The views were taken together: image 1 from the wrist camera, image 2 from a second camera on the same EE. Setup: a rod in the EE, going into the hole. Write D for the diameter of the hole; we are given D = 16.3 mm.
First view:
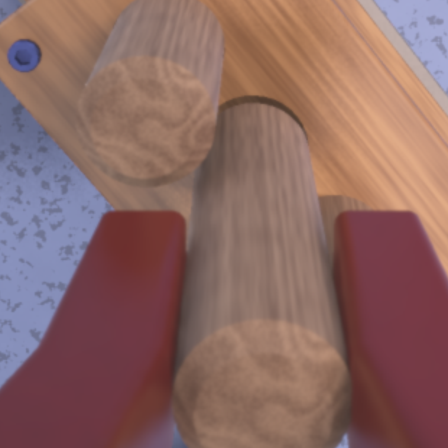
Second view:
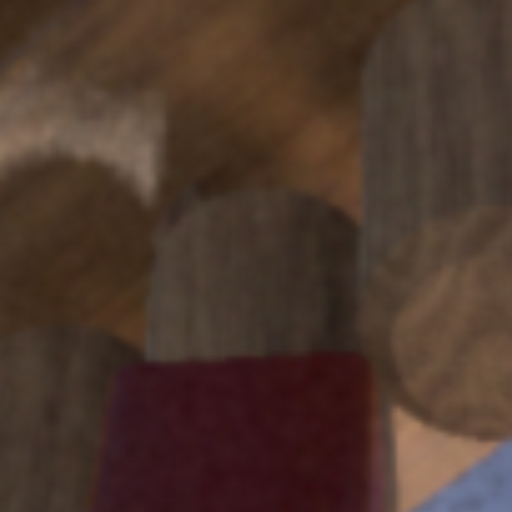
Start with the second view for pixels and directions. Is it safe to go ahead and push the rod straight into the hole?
Yes. It's lined up and straight, so guide it straight in.
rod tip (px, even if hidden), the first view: [252, 151]
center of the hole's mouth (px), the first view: [252, 148]
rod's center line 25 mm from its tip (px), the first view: [255, 227]
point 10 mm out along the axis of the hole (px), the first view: [252, 176]
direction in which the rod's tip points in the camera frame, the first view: [-0.02, -0.21, 0.98]
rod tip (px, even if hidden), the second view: [268, 273]
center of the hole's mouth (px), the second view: [268, 262]
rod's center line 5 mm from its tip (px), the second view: [268, 313]
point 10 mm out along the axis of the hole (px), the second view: [263, 339]
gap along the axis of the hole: 1 mm
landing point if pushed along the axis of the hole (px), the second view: [269, 263]
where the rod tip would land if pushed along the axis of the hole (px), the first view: [252, 147]
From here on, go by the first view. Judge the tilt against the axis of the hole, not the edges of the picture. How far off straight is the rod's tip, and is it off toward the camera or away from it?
1.7°, away from the camera
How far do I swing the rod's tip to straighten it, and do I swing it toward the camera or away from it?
1.7°, toward the camera
